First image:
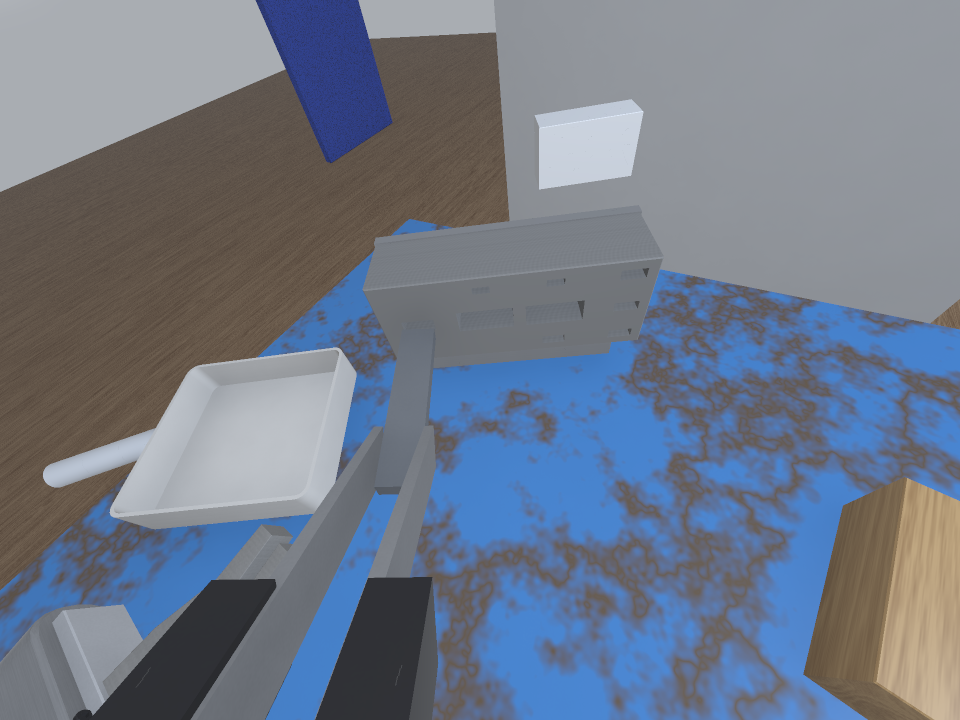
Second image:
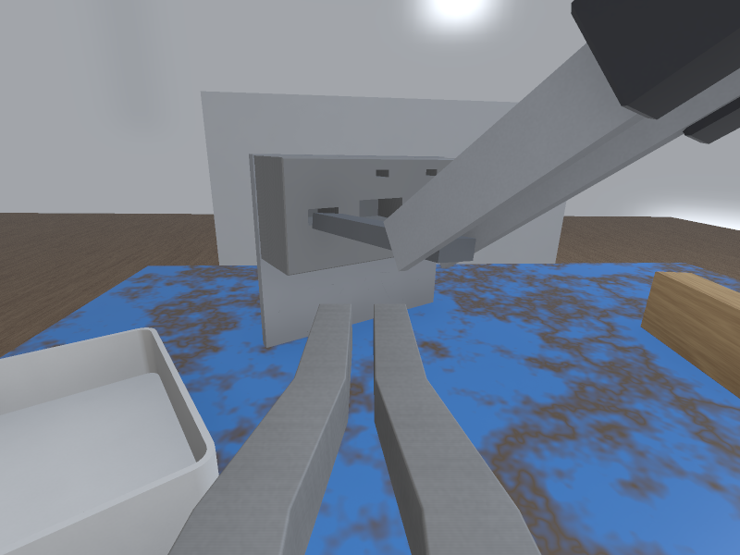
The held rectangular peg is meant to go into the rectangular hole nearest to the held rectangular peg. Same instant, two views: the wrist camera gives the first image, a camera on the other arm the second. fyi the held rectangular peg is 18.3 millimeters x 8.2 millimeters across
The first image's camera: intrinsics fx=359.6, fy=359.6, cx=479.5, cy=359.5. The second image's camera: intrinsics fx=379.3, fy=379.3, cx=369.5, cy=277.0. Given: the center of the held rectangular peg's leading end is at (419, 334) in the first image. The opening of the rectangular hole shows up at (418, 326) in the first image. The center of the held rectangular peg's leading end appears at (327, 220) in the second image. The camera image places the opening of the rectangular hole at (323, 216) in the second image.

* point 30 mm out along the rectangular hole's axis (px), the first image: (413, 367)
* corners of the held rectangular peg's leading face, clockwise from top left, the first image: (402, 329), (434, 328), (435, 338), (404, 339)
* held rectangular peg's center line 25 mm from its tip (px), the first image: (414, 367)
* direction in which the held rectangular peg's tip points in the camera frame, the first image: [-0.02, -0.76, 0.65]
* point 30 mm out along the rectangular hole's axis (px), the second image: (353, 225)
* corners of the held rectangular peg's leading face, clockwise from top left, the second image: (312, 212), (342, 213), (341, 228), (312, 228)
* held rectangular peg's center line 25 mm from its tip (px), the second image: (353, 226)
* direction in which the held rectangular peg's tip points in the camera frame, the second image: [-0.59, -0.23, 0.78]
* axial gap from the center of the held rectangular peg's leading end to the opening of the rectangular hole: 4.4 mm
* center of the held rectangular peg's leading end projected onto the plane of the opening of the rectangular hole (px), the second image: (323, 219)
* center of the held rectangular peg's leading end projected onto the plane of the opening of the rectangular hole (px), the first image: (419, 328)
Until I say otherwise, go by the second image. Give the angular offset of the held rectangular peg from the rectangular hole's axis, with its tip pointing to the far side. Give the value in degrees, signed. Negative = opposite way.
0
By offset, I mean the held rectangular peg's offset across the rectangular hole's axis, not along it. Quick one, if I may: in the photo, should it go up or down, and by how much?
Up, 1.8 mm
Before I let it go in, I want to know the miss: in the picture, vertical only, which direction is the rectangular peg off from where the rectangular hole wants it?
Down
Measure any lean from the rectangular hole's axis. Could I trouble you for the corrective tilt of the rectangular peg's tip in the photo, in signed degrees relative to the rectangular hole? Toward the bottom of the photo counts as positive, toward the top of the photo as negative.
-2°
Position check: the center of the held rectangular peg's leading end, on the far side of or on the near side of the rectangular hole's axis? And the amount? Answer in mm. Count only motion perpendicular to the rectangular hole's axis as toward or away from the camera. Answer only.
far side, 0.7 mm
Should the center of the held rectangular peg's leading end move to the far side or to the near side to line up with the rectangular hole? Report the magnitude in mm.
near side, 0.7 mm
